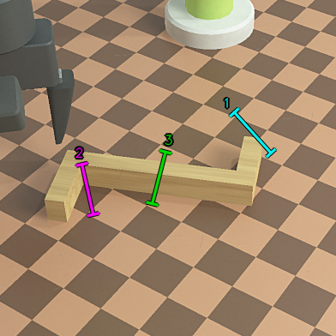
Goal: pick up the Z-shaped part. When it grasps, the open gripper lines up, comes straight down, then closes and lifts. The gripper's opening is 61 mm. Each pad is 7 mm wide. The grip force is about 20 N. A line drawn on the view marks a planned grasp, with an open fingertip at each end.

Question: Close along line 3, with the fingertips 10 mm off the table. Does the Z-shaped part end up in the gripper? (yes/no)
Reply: yes
